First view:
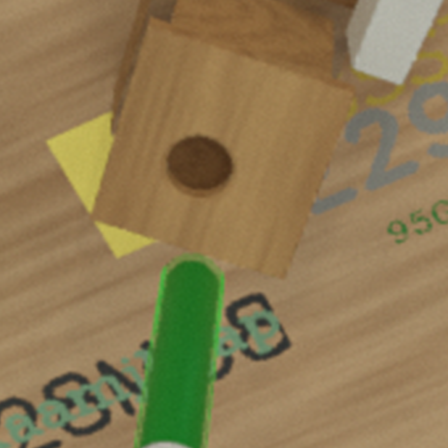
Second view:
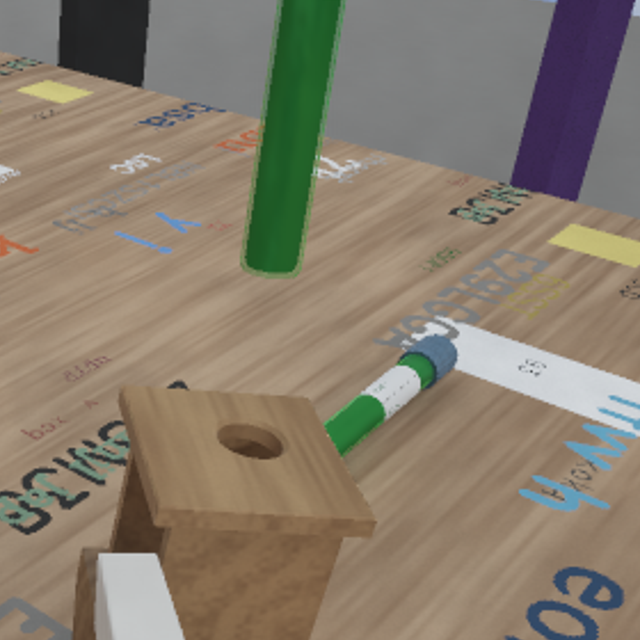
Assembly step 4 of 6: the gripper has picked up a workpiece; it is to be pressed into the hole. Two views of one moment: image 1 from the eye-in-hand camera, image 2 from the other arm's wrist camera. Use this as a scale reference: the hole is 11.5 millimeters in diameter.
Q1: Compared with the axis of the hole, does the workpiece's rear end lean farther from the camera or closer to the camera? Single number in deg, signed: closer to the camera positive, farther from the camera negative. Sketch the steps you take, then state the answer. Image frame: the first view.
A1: Tip at [193, 276]
30 mm back along its center line: [176, 404]
If it were straight, that would be at [175, 378]
The difference has a component of 26.0 px farther from the camera
At about 6.04 px/mm, that's 26.0 / 6.04 = 4.3 mm
Its rear end leans asin(4.3 / 30) = 8° that way, so its tip points closer to the camera
=> -8
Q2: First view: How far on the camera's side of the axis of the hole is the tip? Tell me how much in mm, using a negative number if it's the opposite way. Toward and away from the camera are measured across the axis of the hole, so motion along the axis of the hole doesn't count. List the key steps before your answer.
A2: The first view: tip at [193, 276], hole at [199, 169]
The second view: tip at [269, 270], hole at [251, 437]
Let g be the gap along the axis, d the offset away from the first view's camera, and s the offset to the right in the first view
s ≈ 2.2 mm
In the first view it looks 16.5 mm out along the axis: 0.42 g + 0.91 d - 0.01 s = 16.5
In the second view it looks 27.2 mm out along the axis: 0.86 g + 0.44 d - 0.25 s = 27.2
Solving: g = 30.1 mm, d = 4.3 mm
=> -4.3
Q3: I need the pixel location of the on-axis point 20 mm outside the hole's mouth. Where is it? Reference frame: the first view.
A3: [188, 221]
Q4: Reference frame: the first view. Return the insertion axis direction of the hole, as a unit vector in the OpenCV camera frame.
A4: [0.00, -0.51, 0.86]
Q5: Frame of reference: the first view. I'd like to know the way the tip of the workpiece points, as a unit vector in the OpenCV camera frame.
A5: [0.01, -0.63, 0.78]
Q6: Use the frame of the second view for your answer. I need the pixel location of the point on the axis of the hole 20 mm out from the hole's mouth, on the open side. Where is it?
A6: [278, 337]
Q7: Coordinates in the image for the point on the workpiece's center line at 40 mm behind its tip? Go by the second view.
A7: [309, 17]
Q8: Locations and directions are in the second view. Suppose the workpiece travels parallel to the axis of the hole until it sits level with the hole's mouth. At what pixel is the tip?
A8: [230, 424]
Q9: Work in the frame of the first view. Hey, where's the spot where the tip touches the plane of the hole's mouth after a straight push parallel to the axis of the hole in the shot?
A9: [207, 194]
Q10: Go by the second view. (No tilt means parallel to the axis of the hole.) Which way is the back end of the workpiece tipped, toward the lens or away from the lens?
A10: Away from the lens
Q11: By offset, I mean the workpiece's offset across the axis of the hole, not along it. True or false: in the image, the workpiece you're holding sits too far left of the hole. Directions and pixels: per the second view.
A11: True
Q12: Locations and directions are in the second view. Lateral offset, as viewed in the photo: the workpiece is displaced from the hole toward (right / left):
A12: Left
